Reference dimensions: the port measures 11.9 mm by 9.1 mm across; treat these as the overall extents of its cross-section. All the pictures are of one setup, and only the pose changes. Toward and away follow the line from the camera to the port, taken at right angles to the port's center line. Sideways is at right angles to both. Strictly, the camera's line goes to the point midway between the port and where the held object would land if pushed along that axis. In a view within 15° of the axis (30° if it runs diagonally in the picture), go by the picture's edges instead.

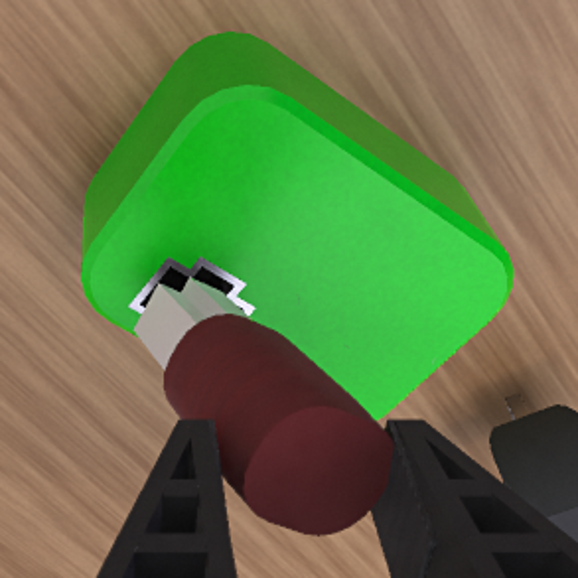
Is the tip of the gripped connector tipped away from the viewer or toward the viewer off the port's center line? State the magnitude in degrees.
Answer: away, 9.5 deg
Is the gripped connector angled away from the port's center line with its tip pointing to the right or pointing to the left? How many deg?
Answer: left, 17.0 deg
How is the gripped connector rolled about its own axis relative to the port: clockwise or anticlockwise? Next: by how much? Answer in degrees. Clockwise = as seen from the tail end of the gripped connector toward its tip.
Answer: anticlockwise, 3.4 deg
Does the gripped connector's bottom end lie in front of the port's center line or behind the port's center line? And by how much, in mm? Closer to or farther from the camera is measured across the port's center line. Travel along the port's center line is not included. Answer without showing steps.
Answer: in front, 1.1 mm
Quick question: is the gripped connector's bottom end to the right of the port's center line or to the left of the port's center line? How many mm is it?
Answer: left, 1.3 mm

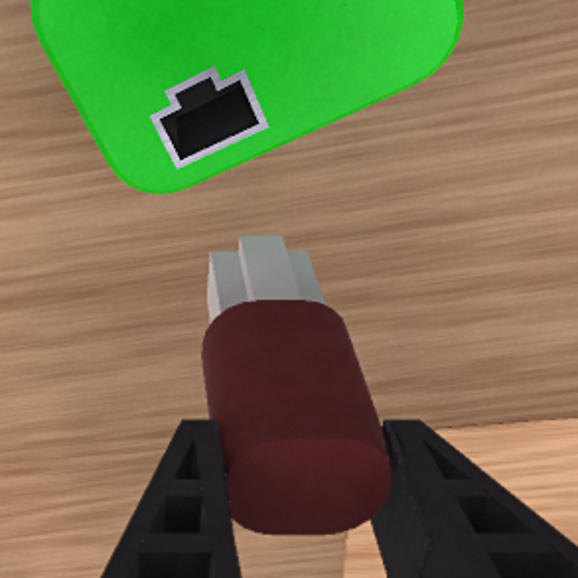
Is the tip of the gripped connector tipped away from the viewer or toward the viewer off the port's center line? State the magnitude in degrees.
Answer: away, 0.3 deg
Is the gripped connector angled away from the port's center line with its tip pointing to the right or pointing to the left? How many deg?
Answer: left, 1.2 deg
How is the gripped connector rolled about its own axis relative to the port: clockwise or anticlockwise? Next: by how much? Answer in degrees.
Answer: clockwise, 27.6 deg
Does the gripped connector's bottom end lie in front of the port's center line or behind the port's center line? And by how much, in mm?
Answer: behind, 9.6 mm
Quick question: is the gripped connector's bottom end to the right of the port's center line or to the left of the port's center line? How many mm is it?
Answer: right, 2.4 mm

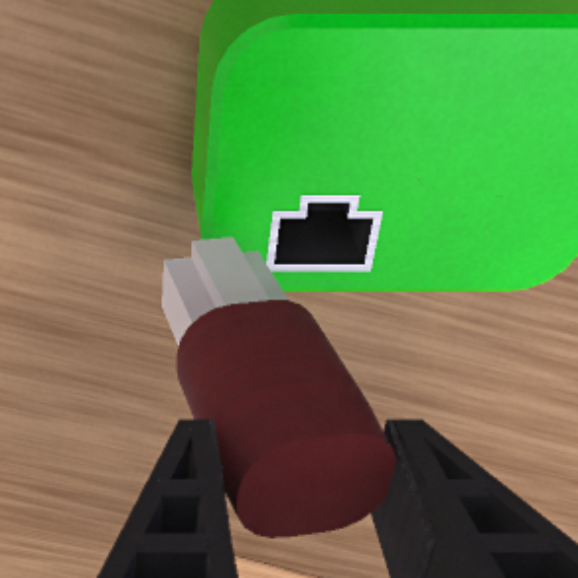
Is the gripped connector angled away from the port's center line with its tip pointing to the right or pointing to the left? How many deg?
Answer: left, 10.0 deg
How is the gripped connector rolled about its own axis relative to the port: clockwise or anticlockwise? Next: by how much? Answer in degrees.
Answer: 0.0 deg
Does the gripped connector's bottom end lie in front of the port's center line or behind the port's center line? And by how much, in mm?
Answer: in front, 5.1 mm
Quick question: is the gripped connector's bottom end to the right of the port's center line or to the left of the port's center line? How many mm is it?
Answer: left, 14.7 mm

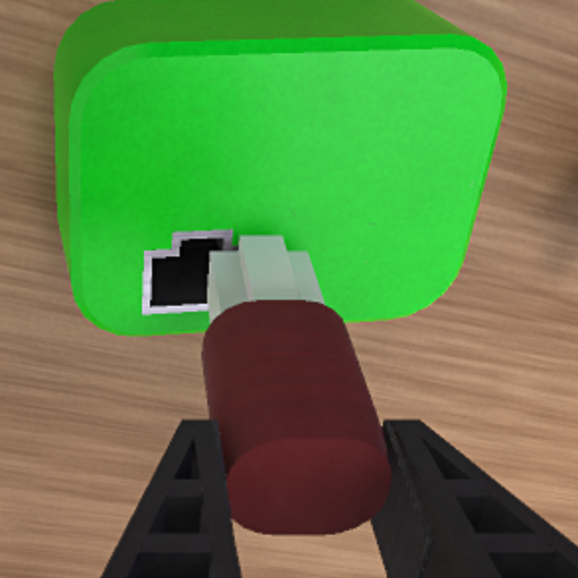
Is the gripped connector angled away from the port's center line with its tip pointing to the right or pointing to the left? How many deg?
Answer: right, 8.1 deg
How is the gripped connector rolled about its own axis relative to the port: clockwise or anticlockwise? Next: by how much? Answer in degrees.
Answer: anticlockwise, 0.8 deg
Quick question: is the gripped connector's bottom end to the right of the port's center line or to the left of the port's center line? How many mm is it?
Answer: right, 6.5 mm

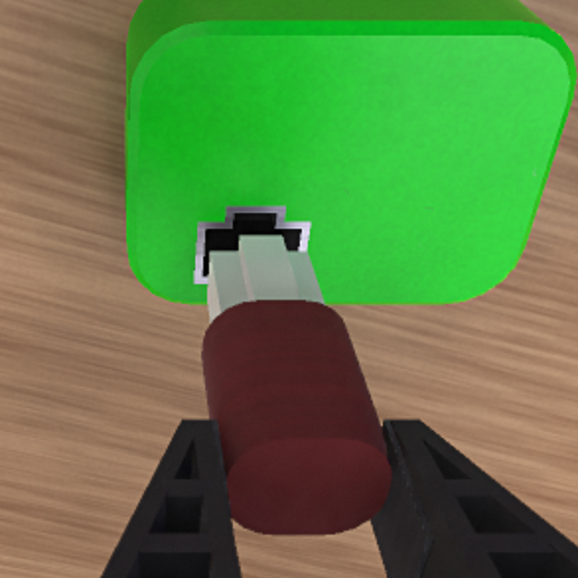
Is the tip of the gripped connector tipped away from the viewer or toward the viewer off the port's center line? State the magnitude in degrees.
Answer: 0.0 deg
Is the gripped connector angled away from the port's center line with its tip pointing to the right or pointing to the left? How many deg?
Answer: 0.0 deg
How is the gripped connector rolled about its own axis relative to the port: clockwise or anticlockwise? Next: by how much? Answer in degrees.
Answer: 0.0 deg
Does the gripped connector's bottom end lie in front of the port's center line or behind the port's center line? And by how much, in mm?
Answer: 0.0 mm
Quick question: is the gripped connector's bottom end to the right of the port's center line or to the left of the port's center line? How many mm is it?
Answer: 0.0 mm

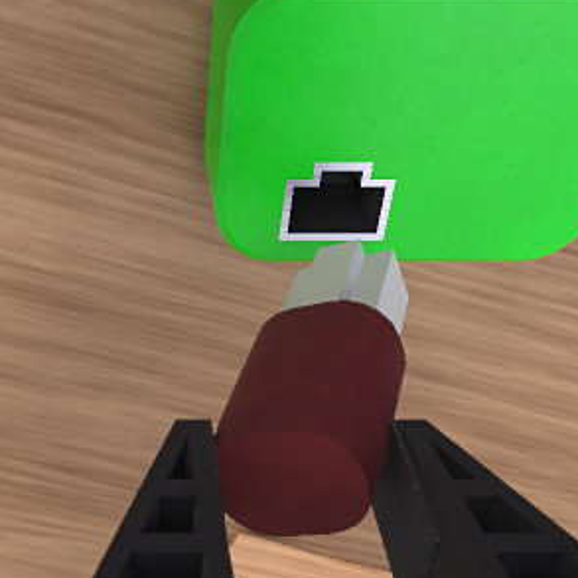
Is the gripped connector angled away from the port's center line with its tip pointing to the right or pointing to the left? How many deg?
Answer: right, 18.8 deg
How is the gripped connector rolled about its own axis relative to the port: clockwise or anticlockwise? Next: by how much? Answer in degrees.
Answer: anticlockwise, 26.2 deg
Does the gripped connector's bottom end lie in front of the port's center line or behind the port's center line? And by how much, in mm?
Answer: behind, 1.7 mm
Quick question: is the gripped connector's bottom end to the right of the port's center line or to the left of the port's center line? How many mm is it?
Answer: left, 1.3 mm

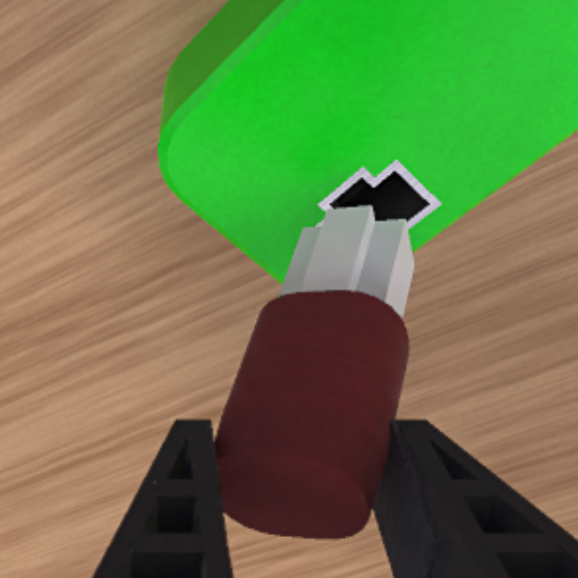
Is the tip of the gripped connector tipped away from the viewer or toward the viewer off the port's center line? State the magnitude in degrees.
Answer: toward, 2.4 deg
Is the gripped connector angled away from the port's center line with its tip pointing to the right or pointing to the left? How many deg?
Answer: right, 17.4 deg
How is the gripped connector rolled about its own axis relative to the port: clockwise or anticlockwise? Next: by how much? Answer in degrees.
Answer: clockwise, 29.3 deg
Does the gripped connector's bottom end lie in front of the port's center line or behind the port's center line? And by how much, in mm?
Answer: in front, 4.8 mm
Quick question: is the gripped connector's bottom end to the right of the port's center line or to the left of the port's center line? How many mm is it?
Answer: left, 2.5 mm

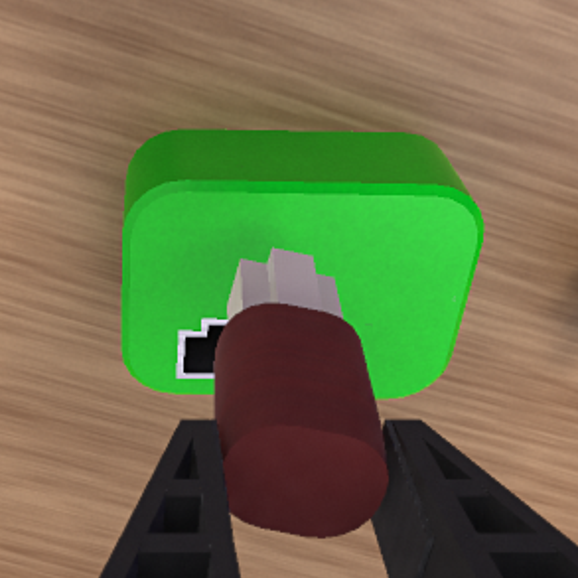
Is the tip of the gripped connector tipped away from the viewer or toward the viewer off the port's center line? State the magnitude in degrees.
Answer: away, 3.2 deg
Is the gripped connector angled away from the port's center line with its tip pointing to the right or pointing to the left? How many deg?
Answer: right, 2.7 deg
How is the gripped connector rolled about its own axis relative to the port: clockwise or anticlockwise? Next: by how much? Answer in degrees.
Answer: clockwise, 9.5 deg
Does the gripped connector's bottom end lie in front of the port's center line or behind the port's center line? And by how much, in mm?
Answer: in front, 20.7 mm
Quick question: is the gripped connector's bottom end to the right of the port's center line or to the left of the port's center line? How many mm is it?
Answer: right, 8.9 mm
